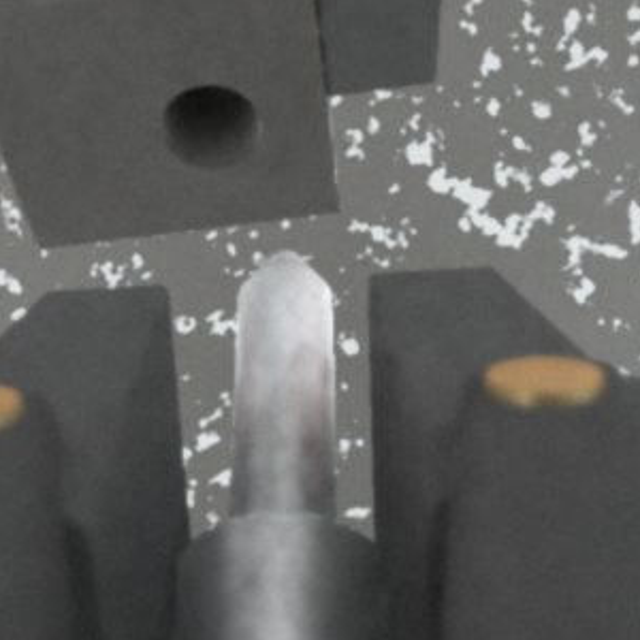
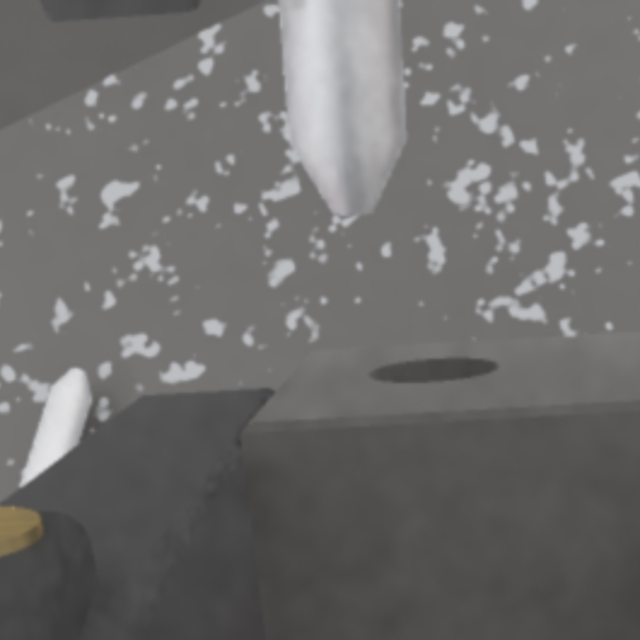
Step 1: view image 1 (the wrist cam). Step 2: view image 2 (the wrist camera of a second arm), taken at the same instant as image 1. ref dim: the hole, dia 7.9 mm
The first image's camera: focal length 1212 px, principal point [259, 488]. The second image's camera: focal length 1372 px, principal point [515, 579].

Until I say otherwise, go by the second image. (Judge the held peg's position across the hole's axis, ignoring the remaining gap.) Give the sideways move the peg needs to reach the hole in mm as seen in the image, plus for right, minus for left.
+4.1 mm

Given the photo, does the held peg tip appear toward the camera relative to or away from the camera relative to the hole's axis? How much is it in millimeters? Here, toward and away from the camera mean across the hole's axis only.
Away, 7.1 mm

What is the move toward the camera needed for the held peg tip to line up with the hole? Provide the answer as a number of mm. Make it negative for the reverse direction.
7.1

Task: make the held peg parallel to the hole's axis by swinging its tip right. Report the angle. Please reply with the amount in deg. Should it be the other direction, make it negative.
1.8

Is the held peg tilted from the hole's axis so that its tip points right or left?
Left
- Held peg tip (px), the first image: [285, 261]
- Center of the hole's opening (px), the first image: [211, 128]
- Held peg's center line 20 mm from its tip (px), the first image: [283, 465]
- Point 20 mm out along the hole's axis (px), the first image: [208, 311]
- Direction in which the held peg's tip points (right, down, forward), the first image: [0.02, -0.80, 0.60]
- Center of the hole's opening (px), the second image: [433, 369]
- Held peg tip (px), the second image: [353, 213]
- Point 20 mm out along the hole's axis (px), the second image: [405, 5]
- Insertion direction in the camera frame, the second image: [0.06, 0.94, 0.32]
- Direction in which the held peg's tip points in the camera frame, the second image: [0.03, 0.94, 0.33]
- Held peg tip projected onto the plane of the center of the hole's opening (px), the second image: [366, 355]
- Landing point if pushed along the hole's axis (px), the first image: [282, 188]

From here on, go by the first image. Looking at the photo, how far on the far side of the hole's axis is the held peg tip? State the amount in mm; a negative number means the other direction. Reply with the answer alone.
5.9

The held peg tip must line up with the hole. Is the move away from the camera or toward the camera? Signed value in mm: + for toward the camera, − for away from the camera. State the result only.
5.9
